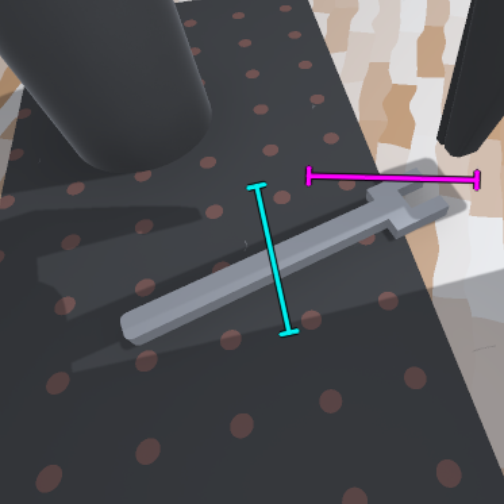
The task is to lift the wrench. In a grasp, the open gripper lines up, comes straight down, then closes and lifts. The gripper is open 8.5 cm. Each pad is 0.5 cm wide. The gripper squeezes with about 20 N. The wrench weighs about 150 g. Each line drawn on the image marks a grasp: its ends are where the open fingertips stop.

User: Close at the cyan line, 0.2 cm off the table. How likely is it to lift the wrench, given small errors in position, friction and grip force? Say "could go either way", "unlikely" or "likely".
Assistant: likely
